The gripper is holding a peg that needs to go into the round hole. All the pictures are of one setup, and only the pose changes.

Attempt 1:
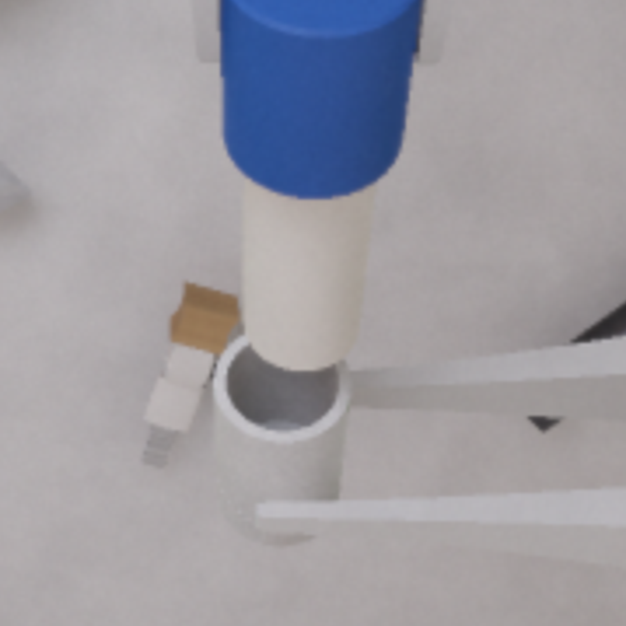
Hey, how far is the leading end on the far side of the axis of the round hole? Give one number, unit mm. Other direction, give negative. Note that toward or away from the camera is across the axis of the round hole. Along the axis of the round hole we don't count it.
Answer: 2
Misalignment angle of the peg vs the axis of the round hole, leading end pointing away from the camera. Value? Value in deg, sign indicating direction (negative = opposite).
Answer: 0.0
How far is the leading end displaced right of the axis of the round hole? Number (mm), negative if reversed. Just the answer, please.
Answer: 2
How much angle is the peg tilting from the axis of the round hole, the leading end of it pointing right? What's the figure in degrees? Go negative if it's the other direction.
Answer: 0.0
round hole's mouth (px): (282, 382)

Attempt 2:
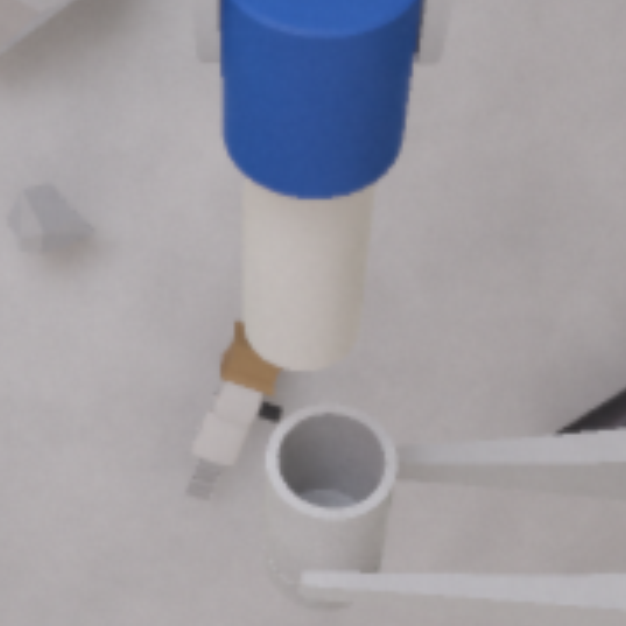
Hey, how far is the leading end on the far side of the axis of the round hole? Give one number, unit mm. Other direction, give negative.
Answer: 5
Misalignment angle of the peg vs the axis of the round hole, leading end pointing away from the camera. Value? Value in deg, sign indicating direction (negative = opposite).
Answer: 0.0
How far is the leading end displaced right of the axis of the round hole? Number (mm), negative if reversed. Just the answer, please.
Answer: -6
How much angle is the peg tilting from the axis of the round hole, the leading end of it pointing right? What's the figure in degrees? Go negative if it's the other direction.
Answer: 0.0
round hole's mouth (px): (331, 460)

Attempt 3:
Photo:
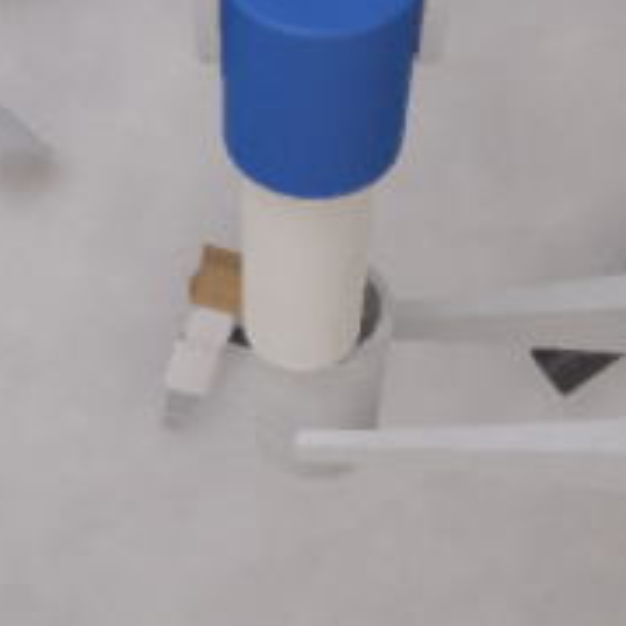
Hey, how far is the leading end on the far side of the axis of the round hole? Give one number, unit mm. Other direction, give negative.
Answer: -5
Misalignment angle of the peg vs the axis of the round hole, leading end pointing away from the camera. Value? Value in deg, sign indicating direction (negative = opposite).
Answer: 0.0
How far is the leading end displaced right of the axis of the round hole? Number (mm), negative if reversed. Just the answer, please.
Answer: -3
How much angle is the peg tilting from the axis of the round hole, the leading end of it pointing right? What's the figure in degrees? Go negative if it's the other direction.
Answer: 0.0
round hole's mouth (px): (323, 305)

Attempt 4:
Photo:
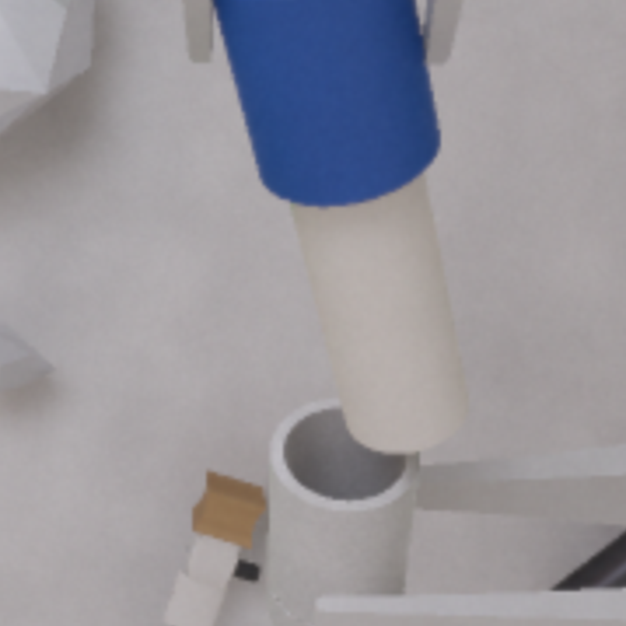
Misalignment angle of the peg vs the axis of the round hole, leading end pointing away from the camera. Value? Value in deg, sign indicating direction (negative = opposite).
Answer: -4.3
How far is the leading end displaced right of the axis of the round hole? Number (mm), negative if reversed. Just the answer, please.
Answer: 8
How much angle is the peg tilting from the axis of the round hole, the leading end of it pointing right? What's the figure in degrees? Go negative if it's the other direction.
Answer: 14.2
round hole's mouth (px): (344, 452)

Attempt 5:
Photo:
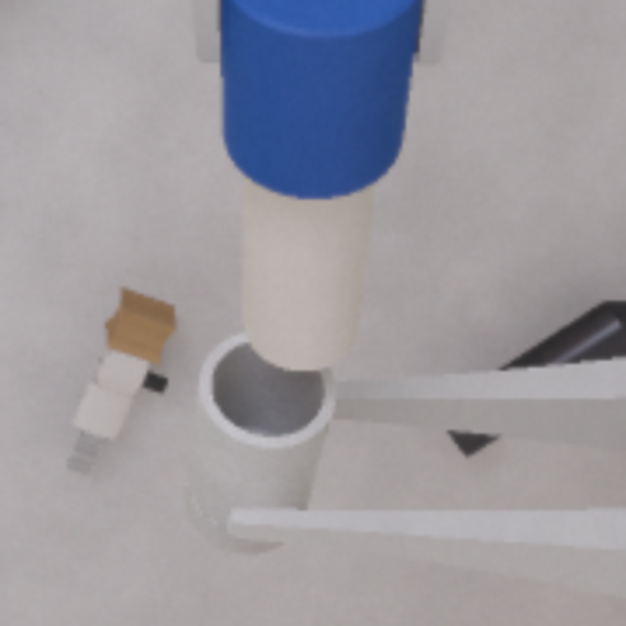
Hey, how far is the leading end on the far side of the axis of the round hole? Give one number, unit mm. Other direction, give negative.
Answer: 3
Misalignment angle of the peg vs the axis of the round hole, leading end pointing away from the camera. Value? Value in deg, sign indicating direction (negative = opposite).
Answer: 1.8
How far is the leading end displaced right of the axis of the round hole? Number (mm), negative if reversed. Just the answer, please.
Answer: 3
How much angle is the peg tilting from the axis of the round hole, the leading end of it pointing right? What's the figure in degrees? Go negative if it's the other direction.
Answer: 5.3
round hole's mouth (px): (267, 387)

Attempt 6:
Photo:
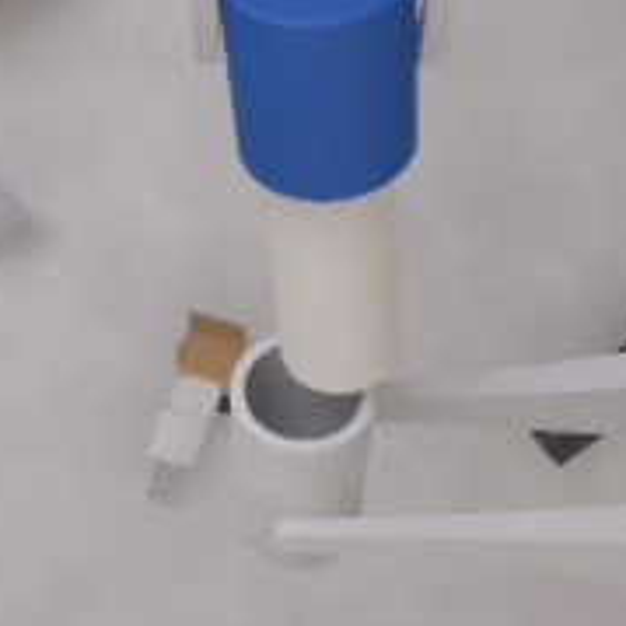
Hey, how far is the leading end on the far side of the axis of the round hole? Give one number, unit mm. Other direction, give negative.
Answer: 5
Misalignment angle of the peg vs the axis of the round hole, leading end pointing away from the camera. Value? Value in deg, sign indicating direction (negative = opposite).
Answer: -1.8
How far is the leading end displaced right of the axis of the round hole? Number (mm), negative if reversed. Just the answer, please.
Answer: 5
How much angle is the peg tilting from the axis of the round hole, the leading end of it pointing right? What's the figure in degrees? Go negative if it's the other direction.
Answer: 5.2
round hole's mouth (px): (303, 389)

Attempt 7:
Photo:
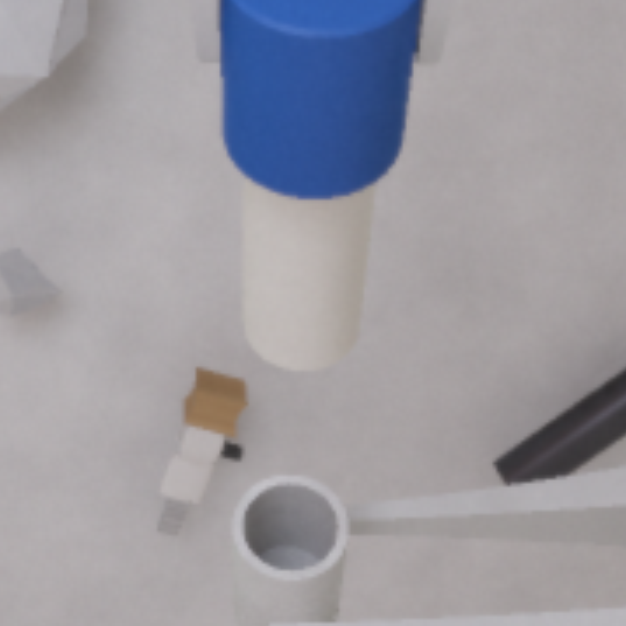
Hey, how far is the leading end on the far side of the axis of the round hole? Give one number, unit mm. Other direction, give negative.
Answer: 0
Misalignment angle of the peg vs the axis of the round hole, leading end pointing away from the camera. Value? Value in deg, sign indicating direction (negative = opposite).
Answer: 0.0
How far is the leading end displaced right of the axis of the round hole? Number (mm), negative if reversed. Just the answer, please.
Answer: 0
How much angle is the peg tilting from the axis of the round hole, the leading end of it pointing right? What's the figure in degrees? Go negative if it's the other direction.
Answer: 0.0
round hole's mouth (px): (290, 526)

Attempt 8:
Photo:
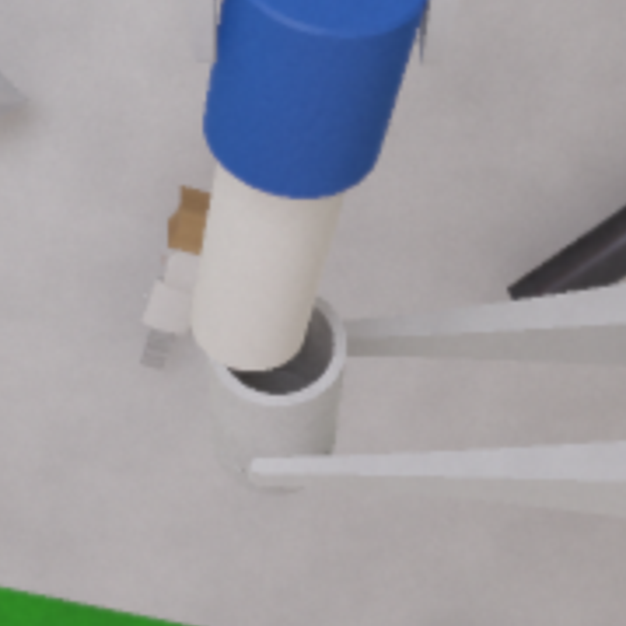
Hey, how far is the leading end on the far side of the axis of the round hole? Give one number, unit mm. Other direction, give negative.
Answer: -1
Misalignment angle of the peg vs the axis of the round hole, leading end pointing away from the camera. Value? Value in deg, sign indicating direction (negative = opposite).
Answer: -6.5
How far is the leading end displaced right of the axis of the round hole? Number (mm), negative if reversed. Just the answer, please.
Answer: -4
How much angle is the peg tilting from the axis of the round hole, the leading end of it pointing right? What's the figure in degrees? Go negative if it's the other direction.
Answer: -7.3
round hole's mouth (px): (277, 342)
